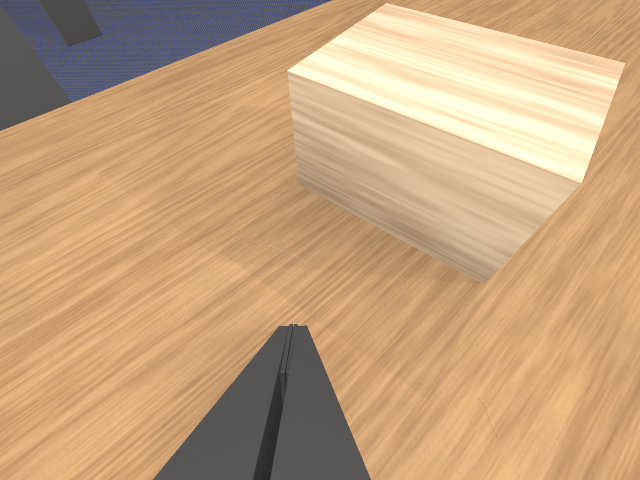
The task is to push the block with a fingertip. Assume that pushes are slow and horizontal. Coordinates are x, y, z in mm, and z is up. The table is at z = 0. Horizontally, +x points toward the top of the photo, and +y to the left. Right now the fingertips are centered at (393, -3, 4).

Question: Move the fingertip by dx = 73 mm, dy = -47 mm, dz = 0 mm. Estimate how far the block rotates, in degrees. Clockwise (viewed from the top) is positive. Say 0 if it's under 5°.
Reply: 7
